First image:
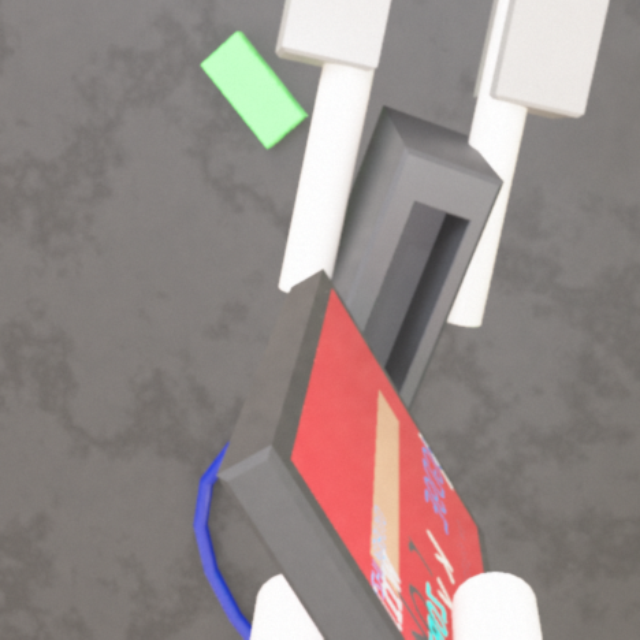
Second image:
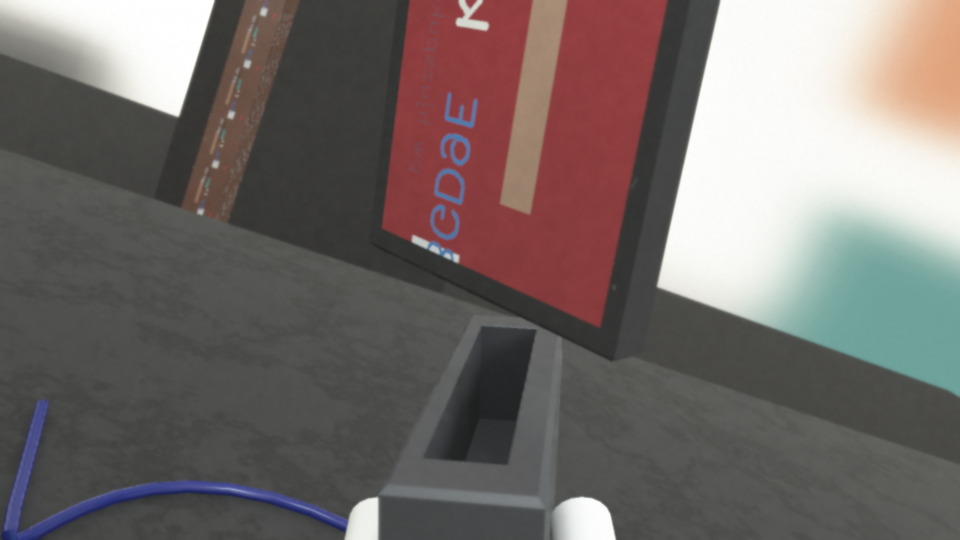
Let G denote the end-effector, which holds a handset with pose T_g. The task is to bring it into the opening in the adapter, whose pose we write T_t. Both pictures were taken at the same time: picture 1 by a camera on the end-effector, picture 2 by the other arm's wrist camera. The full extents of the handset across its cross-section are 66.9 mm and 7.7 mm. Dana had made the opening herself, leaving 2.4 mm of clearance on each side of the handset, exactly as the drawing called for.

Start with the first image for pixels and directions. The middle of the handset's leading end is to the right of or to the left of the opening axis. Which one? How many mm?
left, 1.2 mm
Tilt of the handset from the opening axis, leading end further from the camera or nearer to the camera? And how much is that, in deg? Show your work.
Leading end at (389, 411)
50 mm back along its center line: (387, 514)
If it were straight, that would be at (419, 539)
The difference has a component of 30.7 px nearer to the camera
At about 5.25 px/mm, that's 30.7 / 5.25 = 5.8 mm
Its back end leans asin(5.8 / 50) = 7° that way, so its leading end points further from the camera
Answer: further, 7°
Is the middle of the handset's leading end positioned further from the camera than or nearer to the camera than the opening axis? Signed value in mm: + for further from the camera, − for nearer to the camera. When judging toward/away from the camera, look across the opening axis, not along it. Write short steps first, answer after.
The first image: leading end at (389, 411), opening at (383, 360)
The second image: leading end at (487, 294), opening at (491, 378)
Let g be the gap along the axis, d the offset away from the first image's camera, and s the offset to the right in the first image
s ≈ -1.2 mm
In the first image it looks 10.5 mm out along the axis: 0.4 g + 0.92 d + 0.01 s = 10.5
In the second image it looks 15.8 mm out along the axis: 0.94 g + 0.3 d - 0.15 s = 15.8
Solving: g = 15.1 mm, d = 4.9 mm
Answer: 4.9
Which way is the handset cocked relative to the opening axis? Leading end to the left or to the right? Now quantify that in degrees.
right, 5°
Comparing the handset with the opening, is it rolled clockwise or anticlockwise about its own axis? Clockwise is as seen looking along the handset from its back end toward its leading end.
anticlockwise
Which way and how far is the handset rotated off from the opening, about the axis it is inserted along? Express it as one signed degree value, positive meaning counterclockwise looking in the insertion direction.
+50°
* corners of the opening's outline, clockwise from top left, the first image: (415, 202), (470, 221), (353, 506), (302, 491)
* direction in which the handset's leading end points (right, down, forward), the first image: [0.01, -0.22, 0.98]
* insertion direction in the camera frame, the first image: [-0.10, -0.31, 0.94]
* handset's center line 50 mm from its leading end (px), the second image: (532, 23)
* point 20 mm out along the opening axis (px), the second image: (494, 274)
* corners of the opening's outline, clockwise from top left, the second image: (481, 324), (536, 328), (507, 464), (422, 457)
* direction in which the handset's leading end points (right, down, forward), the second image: [-0.15, 0.95, 0.28]
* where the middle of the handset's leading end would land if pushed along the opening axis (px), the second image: (485, 369)
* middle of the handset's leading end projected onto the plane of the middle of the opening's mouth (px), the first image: (382, 382)
